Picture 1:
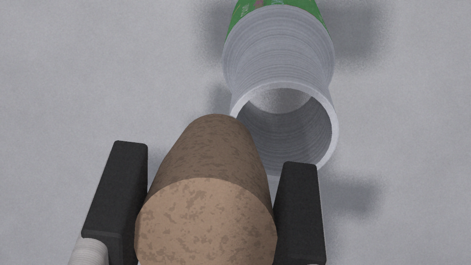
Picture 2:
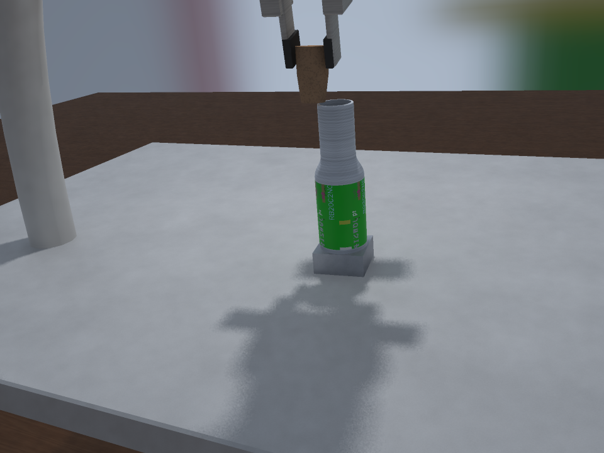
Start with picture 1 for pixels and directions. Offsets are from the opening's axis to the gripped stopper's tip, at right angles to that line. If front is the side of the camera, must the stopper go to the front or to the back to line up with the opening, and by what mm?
To the front, 4.9 mm.

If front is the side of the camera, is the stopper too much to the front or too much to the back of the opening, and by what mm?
Too much to the back, 4.9 mm.

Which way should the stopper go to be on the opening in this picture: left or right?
right

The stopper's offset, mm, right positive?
-17.8 mm

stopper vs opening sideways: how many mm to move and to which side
17.8 mm, right

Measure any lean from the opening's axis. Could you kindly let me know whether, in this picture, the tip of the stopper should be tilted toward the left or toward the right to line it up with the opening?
The tip should be tilted toward the right.

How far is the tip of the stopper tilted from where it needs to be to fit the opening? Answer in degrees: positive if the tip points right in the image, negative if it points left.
-2.1°

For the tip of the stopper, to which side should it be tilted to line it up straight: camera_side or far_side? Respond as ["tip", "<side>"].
["tip", "camera_side"]

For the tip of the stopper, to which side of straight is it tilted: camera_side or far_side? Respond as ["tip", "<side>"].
["tip", "far_side"]
